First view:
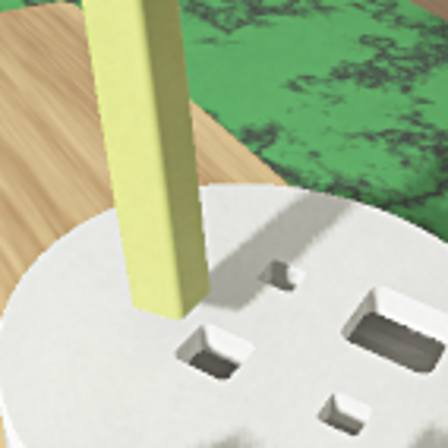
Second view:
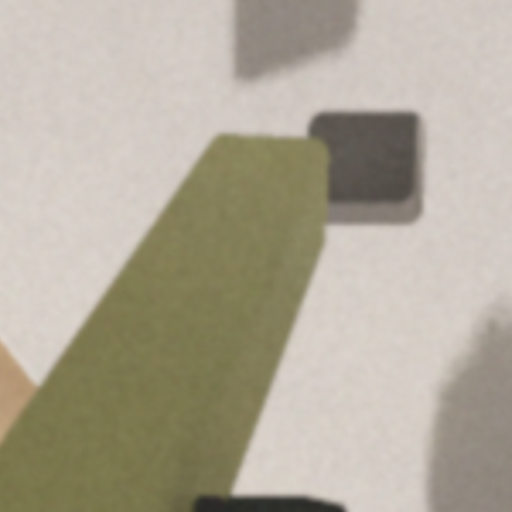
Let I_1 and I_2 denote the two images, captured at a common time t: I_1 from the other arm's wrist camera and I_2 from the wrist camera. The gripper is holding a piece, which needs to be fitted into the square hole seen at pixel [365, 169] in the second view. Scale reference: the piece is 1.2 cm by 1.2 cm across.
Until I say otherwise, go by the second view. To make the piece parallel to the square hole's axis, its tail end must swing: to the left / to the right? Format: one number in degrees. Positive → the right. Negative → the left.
10.6
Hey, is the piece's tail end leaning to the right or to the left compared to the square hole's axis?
left
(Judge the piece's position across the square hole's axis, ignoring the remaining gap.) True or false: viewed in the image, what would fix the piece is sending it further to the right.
True
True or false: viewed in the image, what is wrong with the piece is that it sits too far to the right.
False
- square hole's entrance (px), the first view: [214, 351]
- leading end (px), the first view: [171, 298]
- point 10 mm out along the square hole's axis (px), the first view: [218, 313]
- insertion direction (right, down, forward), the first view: [-0.05, 0.77, 0.64]
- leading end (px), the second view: [268, 192]
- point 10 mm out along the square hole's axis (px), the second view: [375, 197]
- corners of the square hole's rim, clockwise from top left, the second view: [307, 111], [428, 111], [422, 225], [304, 225]
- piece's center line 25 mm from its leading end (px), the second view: [223, 278]
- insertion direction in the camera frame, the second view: [0.00, -0.36, 0.93]
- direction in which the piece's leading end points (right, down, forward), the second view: [0.19, -0.36, 0.91]
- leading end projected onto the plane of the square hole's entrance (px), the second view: [265, 169]
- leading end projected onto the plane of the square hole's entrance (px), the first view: [169, 329]
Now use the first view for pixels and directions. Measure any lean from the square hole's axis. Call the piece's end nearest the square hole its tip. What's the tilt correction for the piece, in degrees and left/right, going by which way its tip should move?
9.5° left
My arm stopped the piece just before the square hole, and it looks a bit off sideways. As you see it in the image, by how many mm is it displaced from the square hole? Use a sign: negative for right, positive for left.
+9.3 mm
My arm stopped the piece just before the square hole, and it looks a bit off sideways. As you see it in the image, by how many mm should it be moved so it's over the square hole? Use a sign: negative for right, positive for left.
-9.3 mm
